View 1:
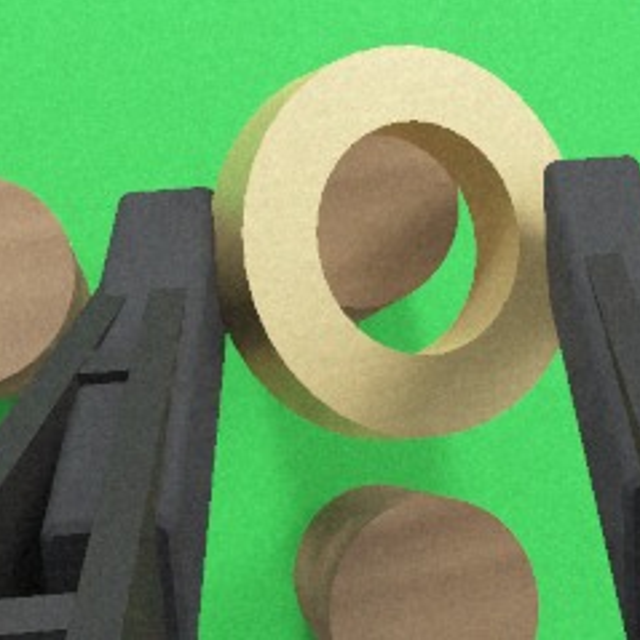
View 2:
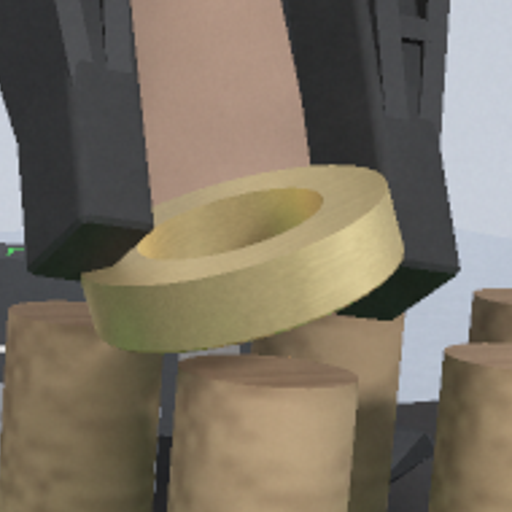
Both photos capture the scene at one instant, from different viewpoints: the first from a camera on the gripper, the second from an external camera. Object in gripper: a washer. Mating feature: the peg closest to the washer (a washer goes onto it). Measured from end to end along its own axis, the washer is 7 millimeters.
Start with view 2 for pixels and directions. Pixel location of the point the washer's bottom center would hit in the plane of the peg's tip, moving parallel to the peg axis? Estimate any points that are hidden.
[242, 362]
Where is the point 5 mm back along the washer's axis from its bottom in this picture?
[234, 239]
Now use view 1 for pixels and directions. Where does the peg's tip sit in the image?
[360, 205]
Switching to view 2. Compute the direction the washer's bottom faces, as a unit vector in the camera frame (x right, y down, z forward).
[0.30, 0.91, 0.29]
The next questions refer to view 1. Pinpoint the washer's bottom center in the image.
[379, 245]
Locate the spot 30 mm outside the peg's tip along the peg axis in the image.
[406, 153]
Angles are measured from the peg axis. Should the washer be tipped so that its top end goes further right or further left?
left
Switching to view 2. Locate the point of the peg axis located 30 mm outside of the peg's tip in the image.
[294, 39]
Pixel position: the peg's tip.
[267, 370]
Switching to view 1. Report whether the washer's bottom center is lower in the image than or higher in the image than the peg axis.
lower
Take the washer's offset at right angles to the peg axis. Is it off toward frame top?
No
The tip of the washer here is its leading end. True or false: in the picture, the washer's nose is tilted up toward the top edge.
False
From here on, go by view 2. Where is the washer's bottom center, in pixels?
[247, 289]
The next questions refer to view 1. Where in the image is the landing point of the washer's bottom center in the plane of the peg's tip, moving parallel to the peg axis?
[370, 253]
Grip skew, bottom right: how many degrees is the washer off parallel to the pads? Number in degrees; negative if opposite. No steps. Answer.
-28
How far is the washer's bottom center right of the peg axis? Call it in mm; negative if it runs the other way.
0.8
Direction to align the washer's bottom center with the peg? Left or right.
left
